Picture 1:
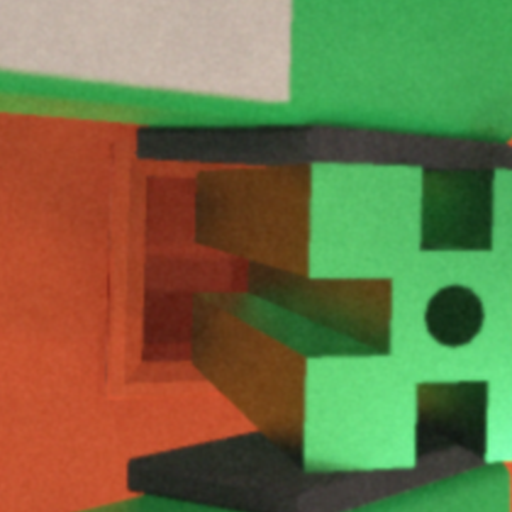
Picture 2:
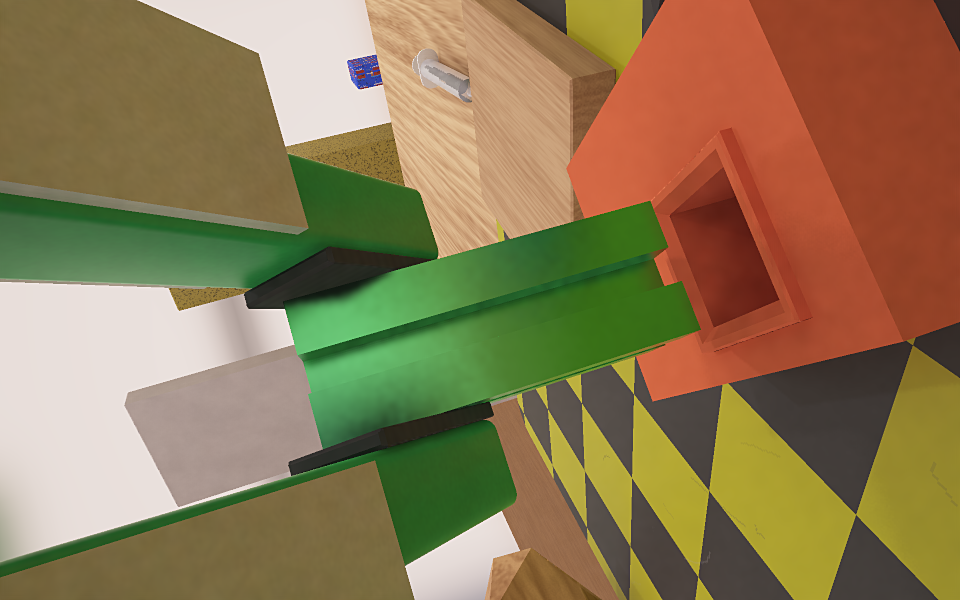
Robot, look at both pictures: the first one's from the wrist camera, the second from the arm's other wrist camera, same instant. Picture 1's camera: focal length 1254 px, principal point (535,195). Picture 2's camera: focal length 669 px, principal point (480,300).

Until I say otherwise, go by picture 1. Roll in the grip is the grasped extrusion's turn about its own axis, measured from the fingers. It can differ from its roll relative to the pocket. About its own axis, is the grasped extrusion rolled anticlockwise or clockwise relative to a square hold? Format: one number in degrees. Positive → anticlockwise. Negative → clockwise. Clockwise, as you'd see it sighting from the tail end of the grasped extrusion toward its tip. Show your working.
Across its tip, its midline runs from (287,361) to (292,174)
Square in the fingers, that would run from (287,361) to (292,174)
So it's rolled about 0°
Answer: 0
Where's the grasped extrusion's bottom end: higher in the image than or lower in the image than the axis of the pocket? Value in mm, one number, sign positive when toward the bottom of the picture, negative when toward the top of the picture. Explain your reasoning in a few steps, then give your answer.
Tip at (289,268), pocket at (241,270)
Gap along the axis ≈ 9.2 mm
Pushed straight in, it lands at (272,263)
Its miss has a component of 6.5 px toward the top of the picture
Scale that way ≈ 8.83 px/mm
Offset = 6.5 / 8.83 = 0.7 mm
Answer: -0.7
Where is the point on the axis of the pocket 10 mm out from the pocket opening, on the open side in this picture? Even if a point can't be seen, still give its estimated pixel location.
(258,276)
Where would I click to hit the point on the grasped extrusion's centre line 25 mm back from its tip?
(348,285)
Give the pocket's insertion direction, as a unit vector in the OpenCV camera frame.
[-0.39, -0.01, 0.92]
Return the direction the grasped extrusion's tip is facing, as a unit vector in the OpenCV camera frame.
[-0.39, -0.01, 0.92]
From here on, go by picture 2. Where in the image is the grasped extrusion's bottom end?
(649,282)
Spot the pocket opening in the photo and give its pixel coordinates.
(708,255)
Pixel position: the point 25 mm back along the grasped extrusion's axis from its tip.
(500,326)
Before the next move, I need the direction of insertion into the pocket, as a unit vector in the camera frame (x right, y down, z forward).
[0.94, -0.27, 0.19]
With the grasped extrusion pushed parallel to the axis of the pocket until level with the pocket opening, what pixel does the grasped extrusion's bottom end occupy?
(700,266)
